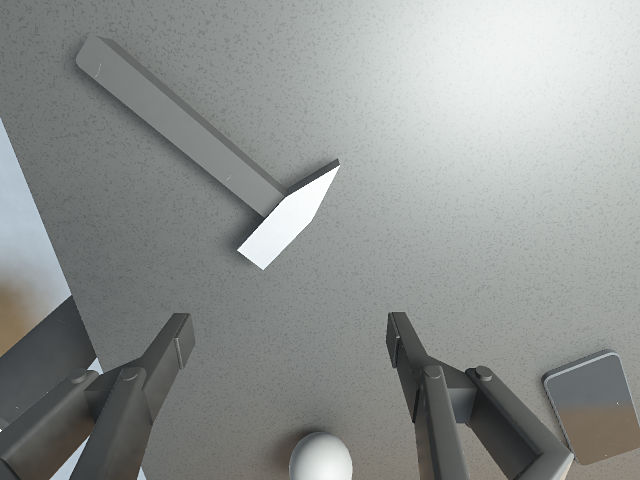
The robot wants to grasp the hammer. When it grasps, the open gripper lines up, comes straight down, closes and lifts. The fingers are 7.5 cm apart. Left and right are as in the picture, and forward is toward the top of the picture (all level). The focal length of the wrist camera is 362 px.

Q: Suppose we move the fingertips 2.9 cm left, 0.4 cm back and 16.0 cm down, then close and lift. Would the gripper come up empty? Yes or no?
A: Yes

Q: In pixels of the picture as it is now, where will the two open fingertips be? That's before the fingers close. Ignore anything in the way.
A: (218, 206) and (313, 206)

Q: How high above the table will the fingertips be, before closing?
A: 1.2 cm
